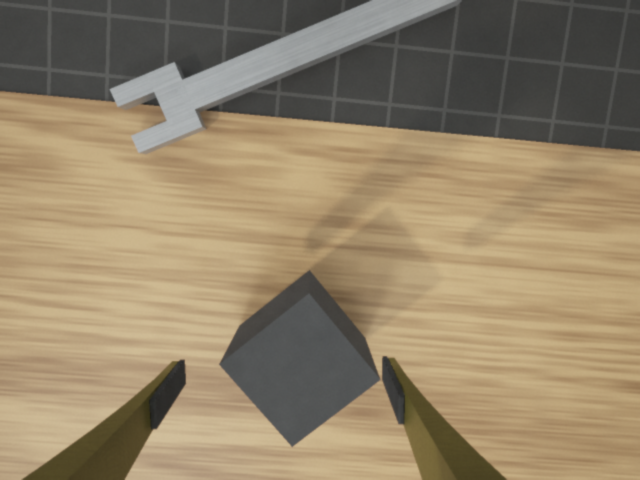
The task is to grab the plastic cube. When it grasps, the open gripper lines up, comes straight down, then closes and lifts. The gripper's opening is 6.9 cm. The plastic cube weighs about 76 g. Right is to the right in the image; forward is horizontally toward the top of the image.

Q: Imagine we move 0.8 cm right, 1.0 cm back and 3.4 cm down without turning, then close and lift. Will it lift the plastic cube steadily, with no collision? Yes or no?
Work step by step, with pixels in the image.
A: Open fingertips: (229, 358) and (387, 355)
Their height above the table: 2.1 cm
Way in: clear.
The fingers overlap it by 2.3 cm from their tips.
Width at the pads: 5.1 cm
Once gripped, the pads press on it about 15° from head-on.
Weight: about 76 g
Center of mass: (301, 349), 0.5 cm horizontally from the middle of where it's gripped
The pads can hold that.
Answer: Yes

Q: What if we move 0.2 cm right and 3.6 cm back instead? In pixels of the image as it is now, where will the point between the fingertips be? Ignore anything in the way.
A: (291, 464)

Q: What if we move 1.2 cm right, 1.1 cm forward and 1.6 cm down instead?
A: (316, 325)
